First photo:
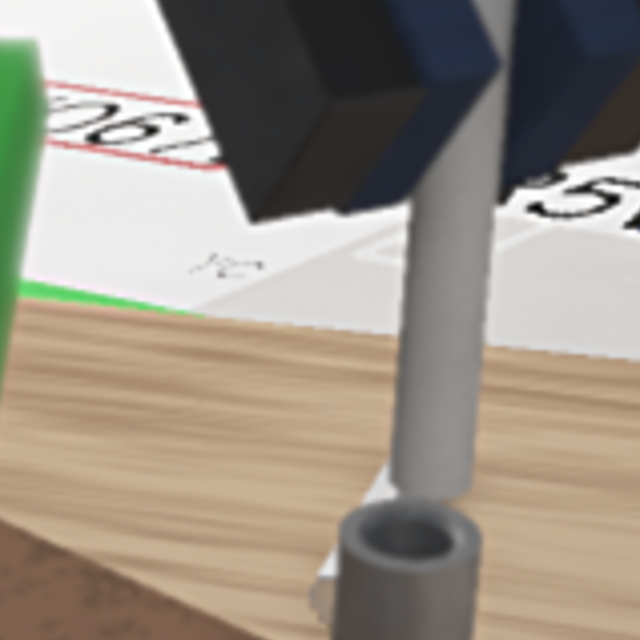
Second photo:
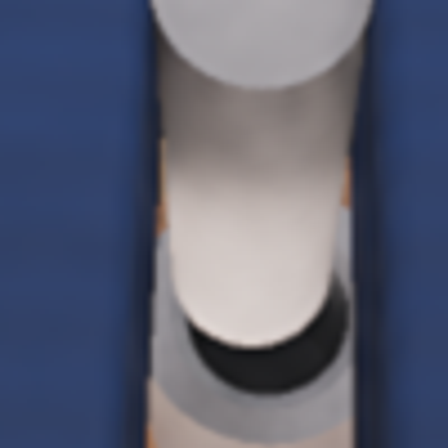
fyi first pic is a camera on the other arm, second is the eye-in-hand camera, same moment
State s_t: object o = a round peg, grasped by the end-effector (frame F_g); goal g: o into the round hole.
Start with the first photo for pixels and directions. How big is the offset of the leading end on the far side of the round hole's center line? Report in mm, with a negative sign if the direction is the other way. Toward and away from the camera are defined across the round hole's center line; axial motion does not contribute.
-0.4

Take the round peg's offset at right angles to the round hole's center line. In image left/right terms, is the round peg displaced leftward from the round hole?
No
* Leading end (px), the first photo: (430, 479)
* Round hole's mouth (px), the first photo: (410, 534)
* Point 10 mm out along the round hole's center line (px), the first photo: (420, 409)
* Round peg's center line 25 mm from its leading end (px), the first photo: (456, 155)
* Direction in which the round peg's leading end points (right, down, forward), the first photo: [-0.10, 0.91, 0.40]
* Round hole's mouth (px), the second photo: (267, 312)
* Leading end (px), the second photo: (251, 266)
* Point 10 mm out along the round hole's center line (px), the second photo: (270, 263)
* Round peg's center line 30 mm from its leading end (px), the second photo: (258, 74)
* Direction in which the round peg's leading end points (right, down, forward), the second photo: [0.05, 0.30, 0.95]
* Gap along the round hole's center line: 4.7 mm
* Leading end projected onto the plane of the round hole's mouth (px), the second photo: (250, 288)
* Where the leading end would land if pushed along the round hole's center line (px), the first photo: (425, 537)
